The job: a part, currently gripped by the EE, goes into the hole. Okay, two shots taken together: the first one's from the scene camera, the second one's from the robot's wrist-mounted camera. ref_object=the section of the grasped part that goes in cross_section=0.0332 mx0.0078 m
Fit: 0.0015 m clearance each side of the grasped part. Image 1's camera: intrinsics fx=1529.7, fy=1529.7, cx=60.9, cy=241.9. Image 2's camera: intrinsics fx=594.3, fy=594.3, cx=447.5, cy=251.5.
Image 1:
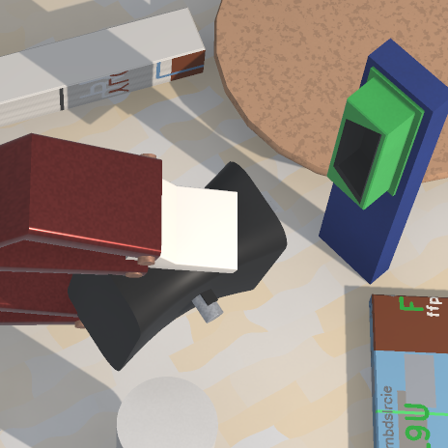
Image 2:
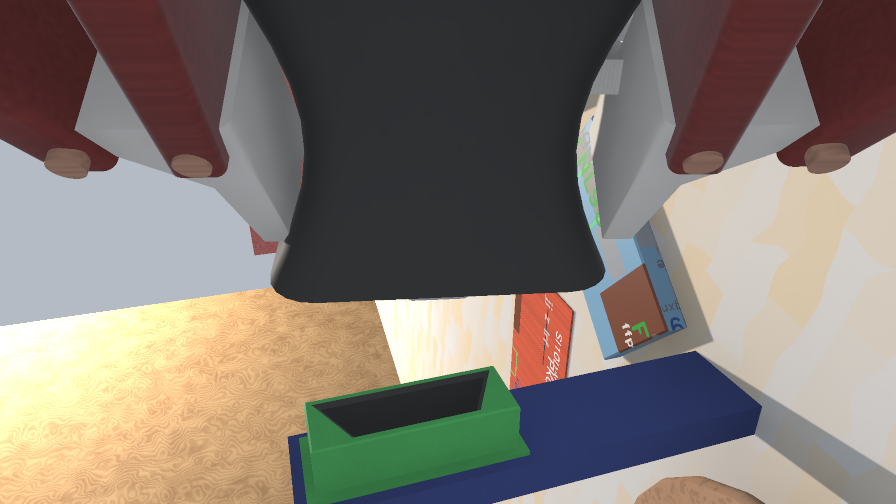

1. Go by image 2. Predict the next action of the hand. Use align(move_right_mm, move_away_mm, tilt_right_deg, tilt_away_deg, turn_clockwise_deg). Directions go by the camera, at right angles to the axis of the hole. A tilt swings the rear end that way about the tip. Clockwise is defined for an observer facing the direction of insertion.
align(-6.0, 3.6, -1, 8, -11)
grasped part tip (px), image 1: x=270, y=211
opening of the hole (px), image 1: x=354, y=156
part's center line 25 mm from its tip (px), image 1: x=200, y=252
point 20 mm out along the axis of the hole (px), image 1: x=306, y=196
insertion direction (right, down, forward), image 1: [0.76, -0.59, 0.28]
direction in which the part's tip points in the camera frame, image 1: [0.84, -0.49, 0.24]
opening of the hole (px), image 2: x=411, y=404
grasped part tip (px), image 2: x=437, y=294
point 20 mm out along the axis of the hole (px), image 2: x=407, y=326
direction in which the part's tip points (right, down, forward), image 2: [-0.02, 0.84, 0.54]
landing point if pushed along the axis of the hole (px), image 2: x=439, y=414
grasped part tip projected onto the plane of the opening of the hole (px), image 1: x=340, y=154
